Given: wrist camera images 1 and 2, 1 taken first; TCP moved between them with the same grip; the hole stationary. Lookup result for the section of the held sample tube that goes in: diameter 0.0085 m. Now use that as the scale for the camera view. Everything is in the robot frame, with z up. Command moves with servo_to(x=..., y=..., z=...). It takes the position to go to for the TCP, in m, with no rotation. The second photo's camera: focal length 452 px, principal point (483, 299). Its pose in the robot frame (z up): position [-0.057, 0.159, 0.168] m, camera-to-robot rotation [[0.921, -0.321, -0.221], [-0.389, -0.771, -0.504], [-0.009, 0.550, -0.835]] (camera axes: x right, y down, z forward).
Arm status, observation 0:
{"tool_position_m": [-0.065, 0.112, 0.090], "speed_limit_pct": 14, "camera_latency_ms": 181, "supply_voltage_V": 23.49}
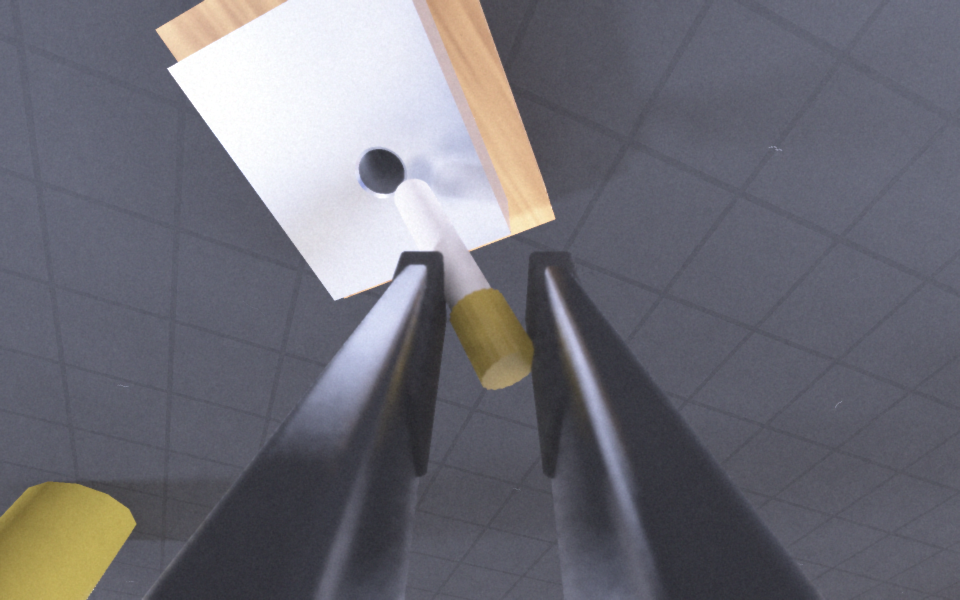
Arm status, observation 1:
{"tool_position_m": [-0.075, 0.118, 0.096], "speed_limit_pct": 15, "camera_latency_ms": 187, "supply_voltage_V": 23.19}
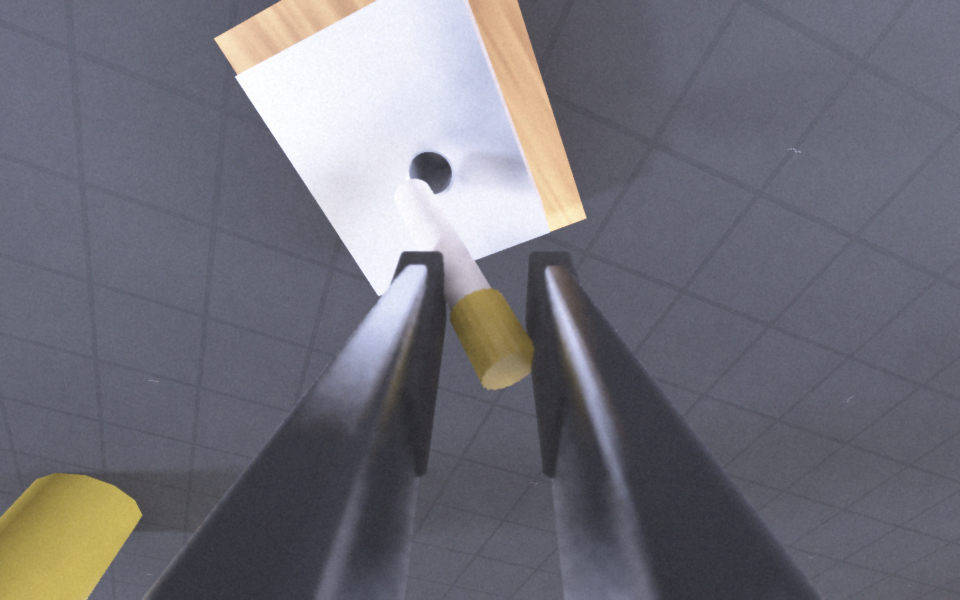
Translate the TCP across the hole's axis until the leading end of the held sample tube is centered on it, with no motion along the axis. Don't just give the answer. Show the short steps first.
Now at [-0.075, 0.118, 0.096]
Move by [0.003, -0.001, 0.000]
x: -0.075 + 0.003 = -0.072
y: 0.118 - 0.001 = 0.117
z: 0.096 + 0.000 = 0.096
So: servo_to(x=-0.072, y=0.117, z=0.096)

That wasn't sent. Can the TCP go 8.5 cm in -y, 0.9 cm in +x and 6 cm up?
servo_to(x=-0.066, y=0.033, z=0.156)

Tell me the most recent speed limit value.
15%

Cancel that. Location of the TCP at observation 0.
[-0.065, 0.112, 0.090]
